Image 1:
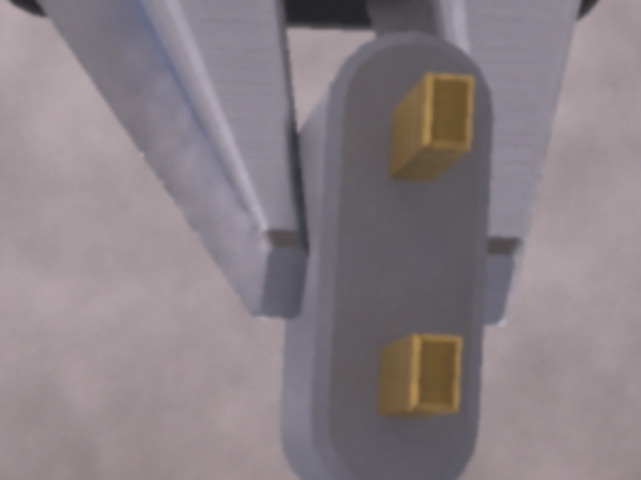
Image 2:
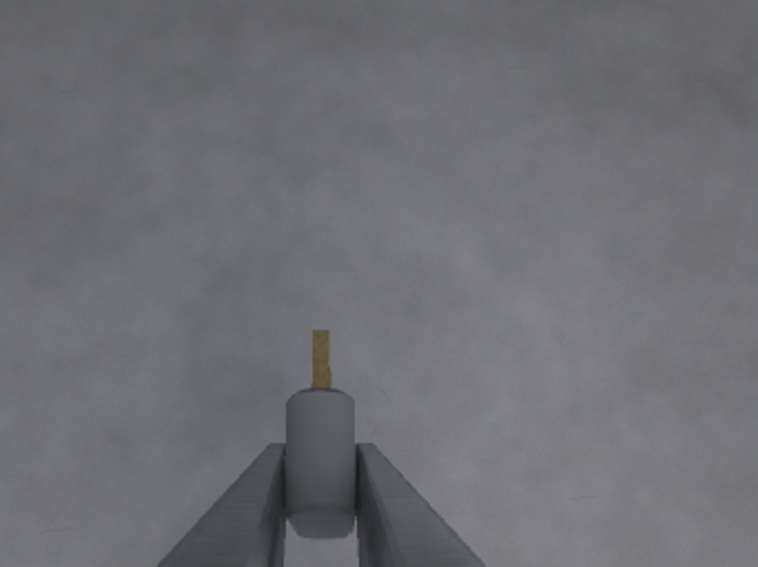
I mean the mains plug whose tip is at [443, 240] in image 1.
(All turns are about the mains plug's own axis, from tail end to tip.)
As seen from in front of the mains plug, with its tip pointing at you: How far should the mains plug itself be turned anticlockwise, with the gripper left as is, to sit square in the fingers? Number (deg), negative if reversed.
2
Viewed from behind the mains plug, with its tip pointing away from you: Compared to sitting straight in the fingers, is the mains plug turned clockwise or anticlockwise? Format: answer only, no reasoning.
anticlockwise
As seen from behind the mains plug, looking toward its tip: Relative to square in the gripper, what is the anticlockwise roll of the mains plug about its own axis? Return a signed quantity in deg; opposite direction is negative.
2
